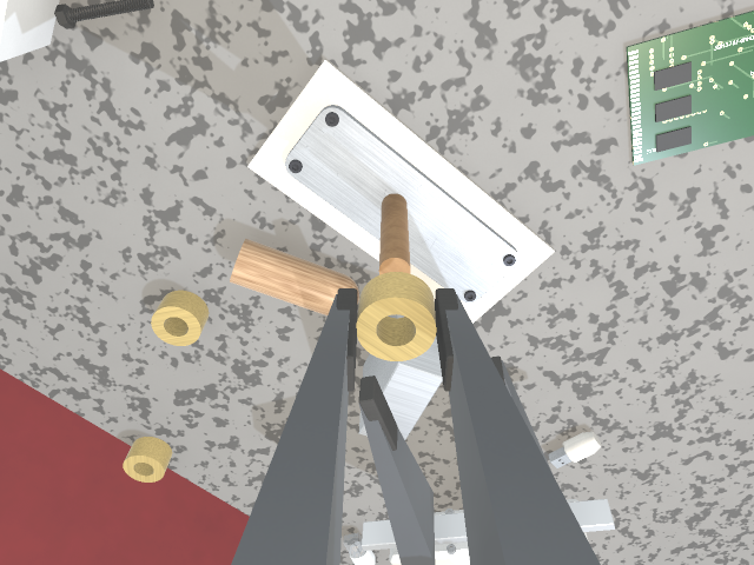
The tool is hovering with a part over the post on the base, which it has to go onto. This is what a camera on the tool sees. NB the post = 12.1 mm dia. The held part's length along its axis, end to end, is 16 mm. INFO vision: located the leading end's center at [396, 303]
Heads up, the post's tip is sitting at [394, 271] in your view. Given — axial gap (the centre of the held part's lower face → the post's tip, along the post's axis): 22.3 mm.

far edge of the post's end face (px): [395, 284]
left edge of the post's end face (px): [379, 271]
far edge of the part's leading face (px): [397, 332]
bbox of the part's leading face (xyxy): [359, 271, 434, 332]
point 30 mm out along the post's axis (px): [395, 317]
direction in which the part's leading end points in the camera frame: [0.04, -0.54, 0.84]
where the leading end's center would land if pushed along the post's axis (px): [396, 269]
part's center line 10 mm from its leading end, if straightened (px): [397, 320]
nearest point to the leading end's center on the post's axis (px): [395, 304]

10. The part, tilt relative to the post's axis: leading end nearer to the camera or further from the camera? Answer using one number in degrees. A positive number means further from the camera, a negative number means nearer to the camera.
0

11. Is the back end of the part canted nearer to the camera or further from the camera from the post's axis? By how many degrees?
0 degrees

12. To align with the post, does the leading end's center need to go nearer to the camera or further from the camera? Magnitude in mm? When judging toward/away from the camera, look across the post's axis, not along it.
0.6 mm further
